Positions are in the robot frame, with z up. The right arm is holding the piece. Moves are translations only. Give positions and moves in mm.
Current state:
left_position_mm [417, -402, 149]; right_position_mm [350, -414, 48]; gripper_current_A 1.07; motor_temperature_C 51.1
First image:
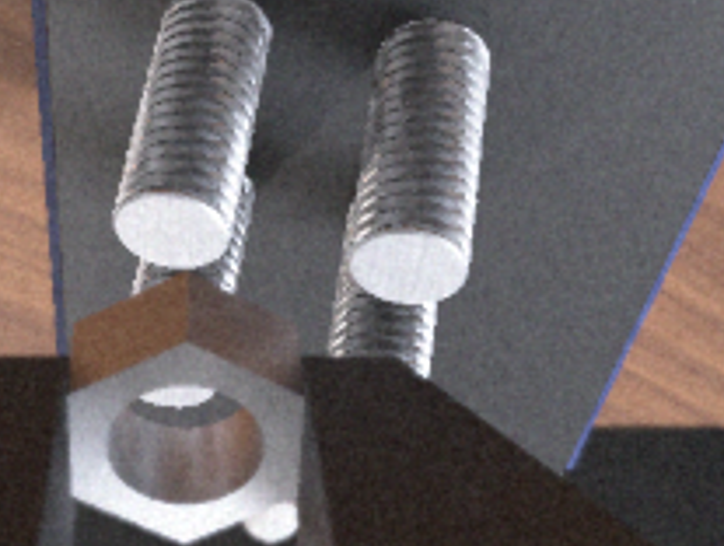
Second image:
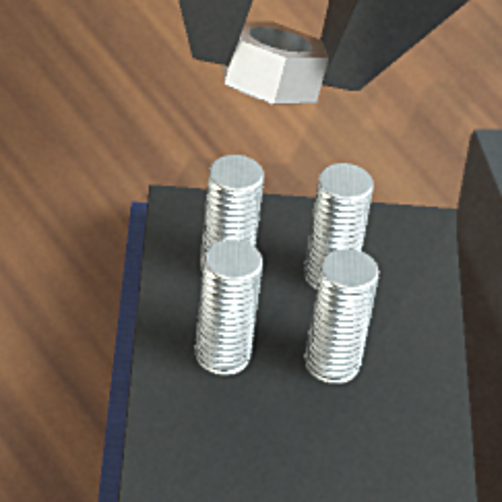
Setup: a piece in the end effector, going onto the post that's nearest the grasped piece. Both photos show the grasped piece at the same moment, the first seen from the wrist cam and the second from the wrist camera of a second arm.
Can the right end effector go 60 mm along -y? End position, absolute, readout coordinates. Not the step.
[350, -474, 48]

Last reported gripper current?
1.07 A
